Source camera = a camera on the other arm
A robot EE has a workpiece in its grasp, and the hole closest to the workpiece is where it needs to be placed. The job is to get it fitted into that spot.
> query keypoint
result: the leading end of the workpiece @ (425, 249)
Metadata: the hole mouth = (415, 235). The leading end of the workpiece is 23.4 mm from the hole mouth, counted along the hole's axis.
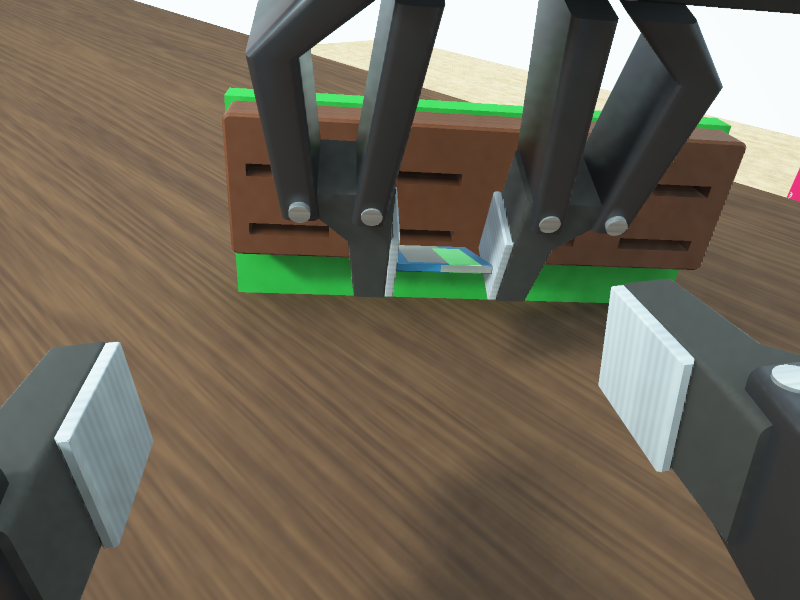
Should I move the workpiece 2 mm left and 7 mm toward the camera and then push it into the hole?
Not yet. That move goes the wrong way. Tilt the workpiece's rear end 6° left and 18° away from the camera, pivoting on its leading end. Shift the workpiece 2 mm left and 7 mm away from the camera. Then slide it straight in.
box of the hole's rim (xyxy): [376, 228, 454, 242]
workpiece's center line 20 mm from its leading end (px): (436, 260)
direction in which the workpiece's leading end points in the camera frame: [-0.11, -0.23, 0.97]
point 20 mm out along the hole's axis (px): (421, 263)
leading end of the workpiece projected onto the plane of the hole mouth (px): (417, 216)
